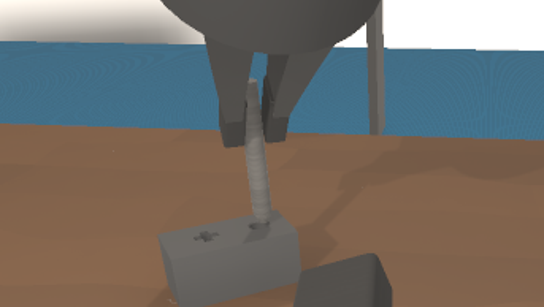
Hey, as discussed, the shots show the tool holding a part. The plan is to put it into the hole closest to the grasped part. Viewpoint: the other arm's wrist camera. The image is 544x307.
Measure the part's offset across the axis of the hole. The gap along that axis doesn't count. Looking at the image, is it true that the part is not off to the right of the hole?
No
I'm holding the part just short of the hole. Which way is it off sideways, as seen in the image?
Right.
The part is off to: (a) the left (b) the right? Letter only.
b
